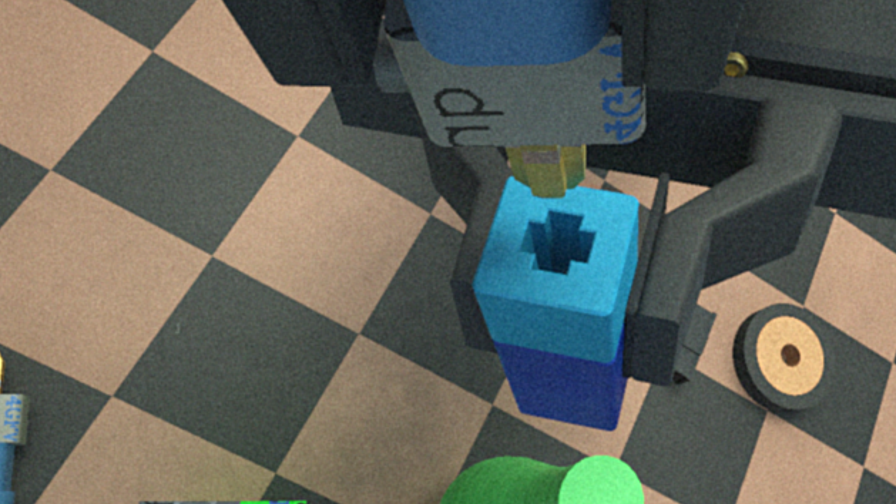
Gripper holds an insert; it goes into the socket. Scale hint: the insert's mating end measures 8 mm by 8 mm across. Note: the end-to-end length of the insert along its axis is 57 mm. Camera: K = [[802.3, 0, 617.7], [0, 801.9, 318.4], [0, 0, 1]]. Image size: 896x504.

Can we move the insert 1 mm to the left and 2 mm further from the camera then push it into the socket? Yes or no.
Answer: No. That move goes the wrong way. Twist the insert 11.7 deg clockwise, as seen from its tail end. Move the insert 1 mm to the left and 2 mm nearer to the camera. Then guide it straight in.
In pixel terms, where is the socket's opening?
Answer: (557, 241)
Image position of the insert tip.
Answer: (553, 181)
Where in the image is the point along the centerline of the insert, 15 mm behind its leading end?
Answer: (536, 97)
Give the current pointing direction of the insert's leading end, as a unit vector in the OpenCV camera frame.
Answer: [0.04, 0.41, 0.91]
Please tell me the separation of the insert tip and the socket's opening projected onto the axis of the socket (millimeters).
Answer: 10 mm
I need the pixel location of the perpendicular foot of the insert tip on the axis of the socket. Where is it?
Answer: (550, 198)
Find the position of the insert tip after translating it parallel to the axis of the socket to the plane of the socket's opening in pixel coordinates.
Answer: (559, 225)
